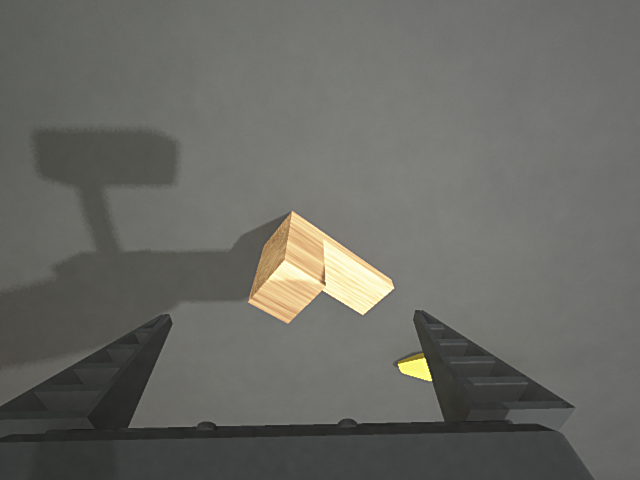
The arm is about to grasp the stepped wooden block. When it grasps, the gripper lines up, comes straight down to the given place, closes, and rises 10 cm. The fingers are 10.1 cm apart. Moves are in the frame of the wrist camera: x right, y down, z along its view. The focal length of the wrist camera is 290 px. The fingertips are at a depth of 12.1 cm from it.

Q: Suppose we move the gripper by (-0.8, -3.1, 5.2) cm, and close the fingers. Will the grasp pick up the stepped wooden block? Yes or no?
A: No

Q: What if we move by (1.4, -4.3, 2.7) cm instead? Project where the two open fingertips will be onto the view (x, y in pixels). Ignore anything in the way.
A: (225, 220) and (423, 218)

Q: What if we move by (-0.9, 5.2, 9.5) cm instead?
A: (224, 353) and (359, 351)

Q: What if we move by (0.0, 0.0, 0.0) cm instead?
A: (171, 318) and (413, 314)

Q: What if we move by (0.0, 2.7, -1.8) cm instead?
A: (145, 407) and (430, 401)

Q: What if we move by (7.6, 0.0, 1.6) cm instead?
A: (350, 309) and (563, 306)

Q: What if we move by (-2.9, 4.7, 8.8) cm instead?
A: (194, 350) and (334, 348)

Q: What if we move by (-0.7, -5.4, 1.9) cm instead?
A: (176, 195) and (386, 193)
